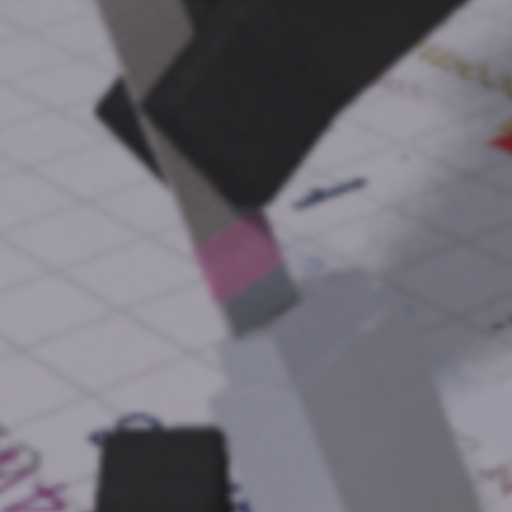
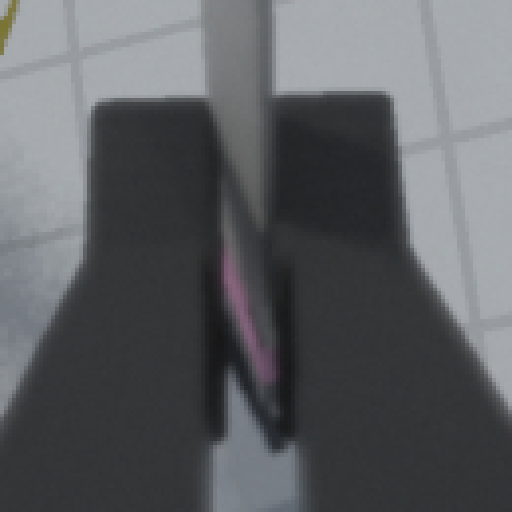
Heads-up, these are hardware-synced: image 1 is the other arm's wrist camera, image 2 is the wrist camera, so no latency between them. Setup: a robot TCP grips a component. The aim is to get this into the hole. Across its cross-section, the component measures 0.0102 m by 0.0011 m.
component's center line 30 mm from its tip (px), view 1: [151, 34]
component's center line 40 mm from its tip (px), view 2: [234, 38]
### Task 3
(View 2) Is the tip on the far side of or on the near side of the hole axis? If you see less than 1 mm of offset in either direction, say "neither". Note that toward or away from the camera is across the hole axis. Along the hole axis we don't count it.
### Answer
far side
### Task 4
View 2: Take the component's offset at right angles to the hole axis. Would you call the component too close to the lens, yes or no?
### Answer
No
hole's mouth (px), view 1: [289, 305]
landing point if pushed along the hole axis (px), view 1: [264, 319]
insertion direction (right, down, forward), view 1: [0.34, 0.86, 0.37]
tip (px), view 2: [246, 336]
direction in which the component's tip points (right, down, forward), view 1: [0.34, 0.86, 0.37]
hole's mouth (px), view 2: [250, 381]
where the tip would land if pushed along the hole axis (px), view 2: [246, 337]
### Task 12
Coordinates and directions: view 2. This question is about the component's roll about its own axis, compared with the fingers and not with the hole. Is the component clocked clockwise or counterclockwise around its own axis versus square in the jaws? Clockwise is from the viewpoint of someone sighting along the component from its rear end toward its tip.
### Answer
counterclockwise
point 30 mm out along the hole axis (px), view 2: [243, 183]
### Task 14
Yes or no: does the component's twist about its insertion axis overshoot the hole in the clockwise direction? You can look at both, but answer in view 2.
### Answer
Yes
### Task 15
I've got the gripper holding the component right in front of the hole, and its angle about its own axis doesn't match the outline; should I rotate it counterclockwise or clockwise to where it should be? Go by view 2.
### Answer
Rotate it 5° counterclockwise.
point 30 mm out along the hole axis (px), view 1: [178, 23]
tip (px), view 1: [264, 318]
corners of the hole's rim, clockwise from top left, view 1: [254, 328], [311, 285], [322, 283], [266, 326]
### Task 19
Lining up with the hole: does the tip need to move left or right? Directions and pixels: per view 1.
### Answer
right
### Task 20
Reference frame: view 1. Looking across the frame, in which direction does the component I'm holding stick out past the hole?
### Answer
To the left.
